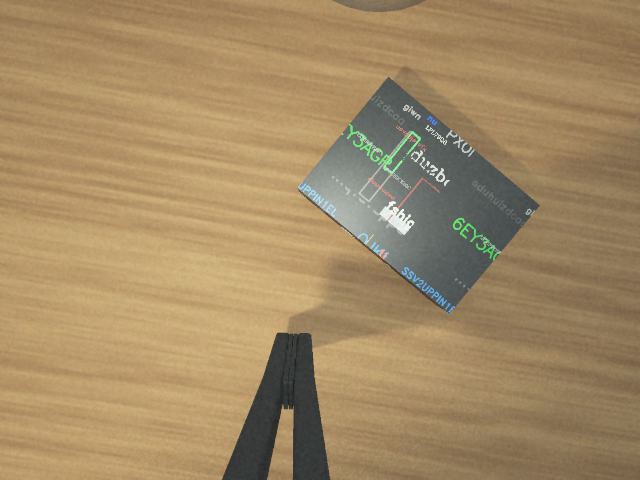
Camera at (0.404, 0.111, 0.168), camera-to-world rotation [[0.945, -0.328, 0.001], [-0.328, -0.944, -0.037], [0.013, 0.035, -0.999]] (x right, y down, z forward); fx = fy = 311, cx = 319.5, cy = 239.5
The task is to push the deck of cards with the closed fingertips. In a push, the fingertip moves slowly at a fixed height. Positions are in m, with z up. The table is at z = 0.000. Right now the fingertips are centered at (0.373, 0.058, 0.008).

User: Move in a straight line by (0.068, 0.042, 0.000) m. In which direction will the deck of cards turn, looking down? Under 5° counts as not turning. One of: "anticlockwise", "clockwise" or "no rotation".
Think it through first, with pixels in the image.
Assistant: The push goes from (293, 345) to (391, 226).
In the image, it goes mostly up.
The center of mass is at (413, 198).
The push's line passes through the center of mass.
Pushing up, through the center of mass, slides it with almost no turn.
Answer: no rotation

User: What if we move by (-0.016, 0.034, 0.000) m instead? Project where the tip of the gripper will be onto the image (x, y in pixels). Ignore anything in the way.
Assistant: (242, 294)

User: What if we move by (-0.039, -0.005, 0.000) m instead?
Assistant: (226, 378)

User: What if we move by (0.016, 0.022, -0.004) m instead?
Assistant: (308, 294)

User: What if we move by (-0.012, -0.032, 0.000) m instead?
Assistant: (291, 409)

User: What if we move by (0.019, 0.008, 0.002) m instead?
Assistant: (322, 319)
